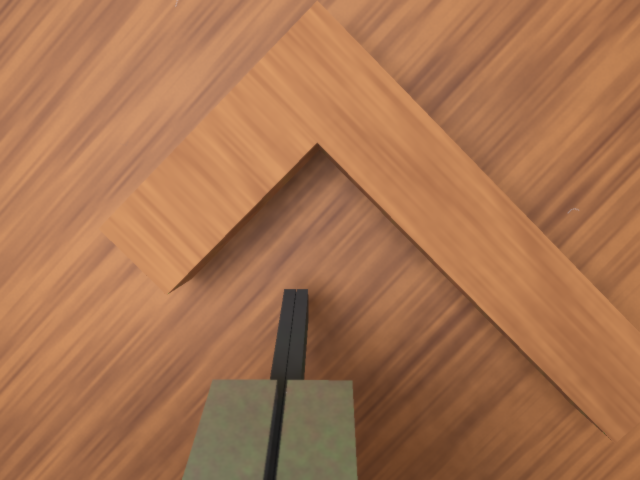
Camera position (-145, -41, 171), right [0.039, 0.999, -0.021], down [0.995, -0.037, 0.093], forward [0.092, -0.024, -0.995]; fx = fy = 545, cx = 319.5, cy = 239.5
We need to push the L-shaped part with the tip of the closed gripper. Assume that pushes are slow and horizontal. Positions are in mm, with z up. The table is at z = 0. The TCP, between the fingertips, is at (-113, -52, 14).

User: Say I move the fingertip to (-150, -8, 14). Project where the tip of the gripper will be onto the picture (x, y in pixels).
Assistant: (447, 166)

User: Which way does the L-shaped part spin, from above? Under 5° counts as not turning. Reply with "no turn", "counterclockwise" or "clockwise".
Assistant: no turn

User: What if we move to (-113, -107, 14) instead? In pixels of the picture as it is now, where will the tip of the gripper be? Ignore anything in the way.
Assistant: (111, 308)

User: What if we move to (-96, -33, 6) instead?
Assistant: (363, 347)

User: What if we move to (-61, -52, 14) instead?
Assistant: (304, 470)
